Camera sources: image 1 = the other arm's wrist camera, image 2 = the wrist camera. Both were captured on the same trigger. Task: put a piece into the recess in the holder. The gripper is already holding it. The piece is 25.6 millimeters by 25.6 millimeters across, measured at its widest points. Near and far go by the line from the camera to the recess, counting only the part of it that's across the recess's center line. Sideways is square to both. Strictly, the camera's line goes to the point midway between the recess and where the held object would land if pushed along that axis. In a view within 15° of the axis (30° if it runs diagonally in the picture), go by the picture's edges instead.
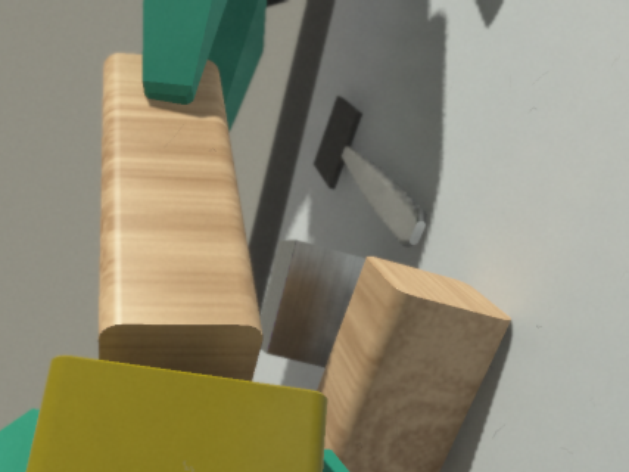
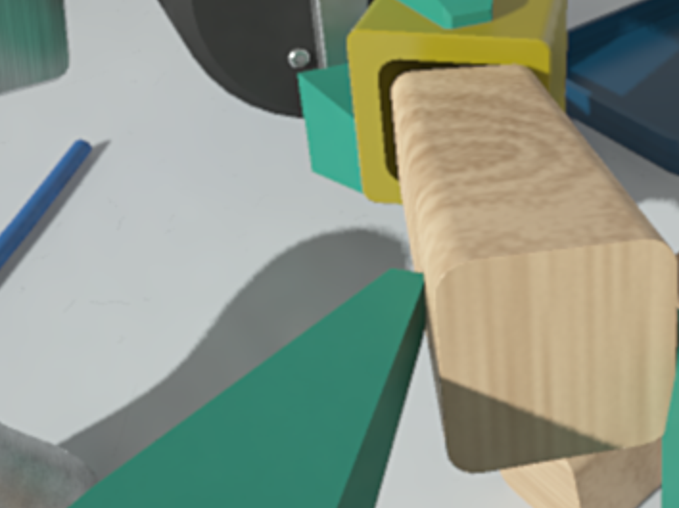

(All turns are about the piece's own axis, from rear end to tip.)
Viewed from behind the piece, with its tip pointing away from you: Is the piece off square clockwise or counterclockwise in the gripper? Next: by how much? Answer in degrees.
Counterclockwise, 9.1 degrees

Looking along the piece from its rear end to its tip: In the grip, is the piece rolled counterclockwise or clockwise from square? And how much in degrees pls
Counterclockwise, 9.1 degrees
